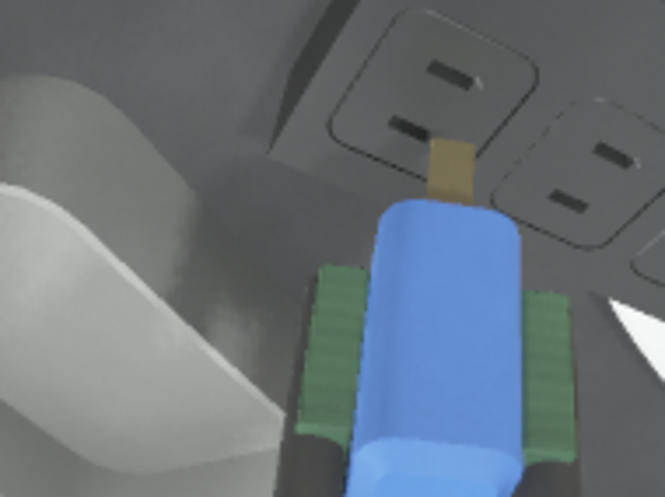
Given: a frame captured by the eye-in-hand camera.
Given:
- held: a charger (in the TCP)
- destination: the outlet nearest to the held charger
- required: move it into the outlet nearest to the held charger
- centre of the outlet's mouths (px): (430, 103)
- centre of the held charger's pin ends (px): (444, 173)
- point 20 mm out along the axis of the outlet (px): (422, 193)
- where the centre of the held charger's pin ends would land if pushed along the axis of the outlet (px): (447, 133)

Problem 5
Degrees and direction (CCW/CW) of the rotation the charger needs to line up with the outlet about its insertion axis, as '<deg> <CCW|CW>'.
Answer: 19 CW

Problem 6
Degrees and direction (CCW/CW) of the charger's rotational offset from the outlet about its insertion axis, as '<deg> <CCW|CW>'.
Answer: 19 CCW

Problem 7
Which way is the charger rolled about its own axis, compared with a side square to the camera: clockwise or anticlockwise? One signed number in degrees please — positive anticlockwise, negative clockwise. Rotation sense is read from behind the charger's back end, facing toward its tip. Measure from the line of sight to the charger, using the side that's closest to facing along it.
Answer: -8

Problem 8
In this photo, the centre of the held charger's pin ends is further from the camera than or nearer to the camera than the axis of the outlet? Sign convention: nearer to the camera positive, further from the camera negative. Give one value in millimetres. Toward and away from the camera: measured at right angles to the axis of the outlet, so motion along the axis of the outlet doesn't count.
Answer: -6.1
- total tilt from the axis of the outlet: 0°
